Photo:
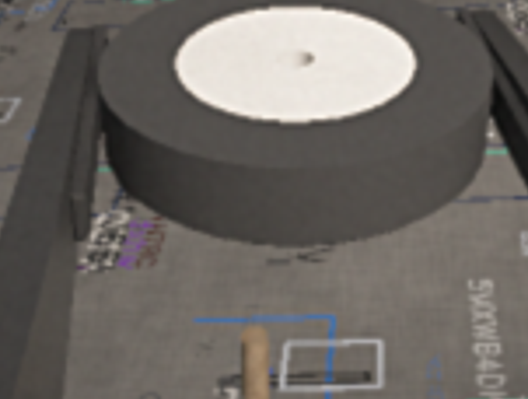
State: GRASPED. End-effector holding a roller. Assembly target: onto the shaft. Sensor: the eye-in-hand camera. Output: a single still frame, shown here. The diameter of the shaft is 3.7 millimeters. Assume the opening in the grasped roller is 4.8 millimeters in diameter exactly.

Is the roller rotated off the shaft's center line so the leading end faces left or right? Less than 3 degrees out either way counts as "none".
none

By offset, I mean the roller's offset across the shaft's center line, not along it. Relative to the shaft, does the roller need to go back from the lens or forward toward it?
Forward toward the lens, 7.8 mm.

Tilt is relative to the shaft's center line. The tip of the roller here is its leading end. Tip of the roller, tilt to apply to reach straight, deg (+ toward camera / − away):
2°

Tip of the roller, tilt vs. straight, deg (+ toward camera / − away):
-2°

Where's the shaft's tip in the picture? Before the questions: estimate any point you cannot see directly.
[254, 336]

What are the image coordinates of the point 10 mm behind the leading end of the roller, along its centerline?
[295, 64]

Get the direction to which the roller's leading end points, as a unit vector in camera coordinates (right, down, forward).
[-0.01, 0.90, 0.44]

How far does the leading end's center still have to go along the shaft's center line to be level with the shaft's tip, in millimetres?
26.5 mm

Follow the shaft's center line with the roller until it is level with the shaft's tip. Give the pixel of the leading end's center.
[296, 297]
